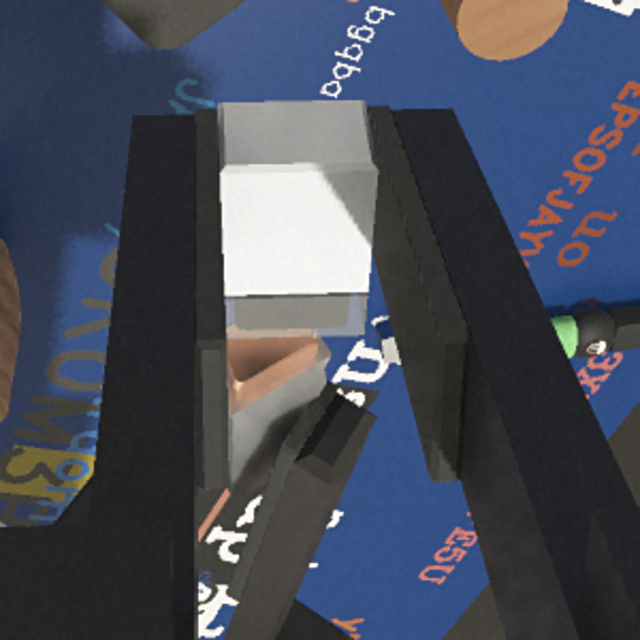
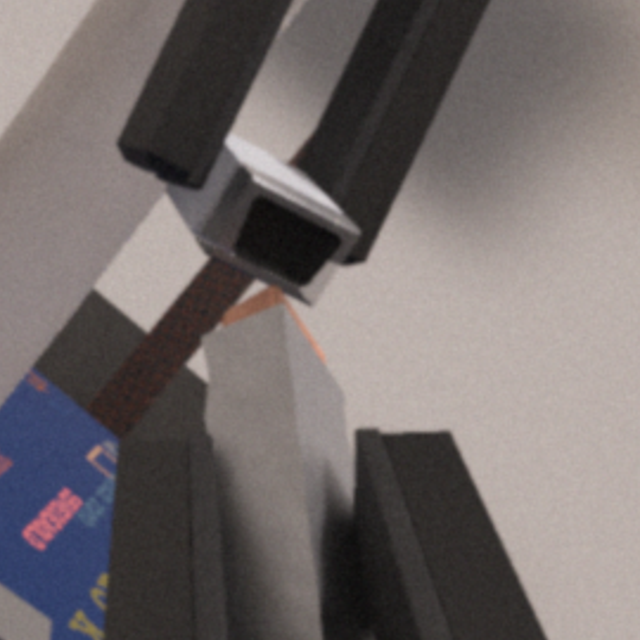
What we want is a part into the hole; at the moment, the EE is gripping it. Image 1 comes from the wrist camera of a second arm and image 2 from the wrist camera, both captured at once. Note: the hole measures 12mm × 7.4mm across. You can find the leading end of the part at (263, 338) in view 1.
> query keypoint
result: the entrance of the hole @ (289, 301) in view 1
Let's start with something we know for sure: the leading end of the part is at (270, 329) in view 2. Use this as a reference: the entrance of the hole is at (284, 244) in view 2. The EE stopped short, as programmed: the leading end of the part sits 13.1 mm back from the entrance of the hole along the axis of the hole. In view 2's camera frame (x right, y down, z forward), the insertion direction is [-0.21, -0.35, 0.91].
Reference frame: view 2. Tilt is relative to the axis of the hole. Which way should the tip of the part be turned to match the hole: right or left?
Left
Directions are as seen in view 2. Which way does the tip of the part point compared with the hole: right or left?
Right
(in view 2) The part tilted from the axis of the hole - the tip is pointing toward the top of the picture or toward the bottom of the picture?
up
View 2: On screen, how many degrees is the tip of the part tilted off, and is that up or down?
18°, up
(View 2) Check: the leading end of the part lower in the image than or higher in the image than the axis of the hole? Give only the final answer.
lower
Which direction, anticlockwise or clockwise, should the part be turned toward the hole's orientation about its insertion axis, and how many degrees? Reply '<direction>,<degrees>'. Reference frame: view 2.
anticlockwise,29
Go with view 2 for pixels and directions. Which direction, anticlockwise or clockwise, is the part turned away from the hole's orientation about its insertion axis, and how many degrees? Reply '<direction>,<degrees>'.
clockwise,29
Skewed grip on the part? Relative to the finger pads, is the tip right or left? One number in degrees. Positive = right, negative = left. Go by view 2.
0
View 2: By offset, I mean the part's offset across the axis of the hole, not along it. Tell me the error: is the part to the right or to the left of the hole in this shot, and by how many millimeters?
To the left, 5 millimeters
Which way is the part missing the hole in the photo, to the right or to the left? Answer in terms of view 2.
It's missing it to the left.
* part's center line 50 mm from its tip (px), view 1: (258, 448)
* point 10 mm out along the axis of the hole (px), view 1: (287, 362)
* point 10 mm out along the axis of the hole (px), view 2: (310, 277)
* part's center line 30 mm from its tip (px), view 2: (296, 567)
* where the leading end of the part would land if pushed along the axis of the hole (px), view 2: (239, 281)
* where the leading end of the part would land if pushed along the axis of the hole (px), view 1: (265, 259)
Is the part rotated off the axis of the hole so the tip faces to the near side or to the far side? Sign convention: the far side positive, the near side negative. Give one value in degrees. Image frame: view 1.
-21
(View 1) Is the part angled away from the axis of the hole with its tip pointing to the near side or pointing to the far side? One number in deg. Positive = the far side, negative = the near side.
-21
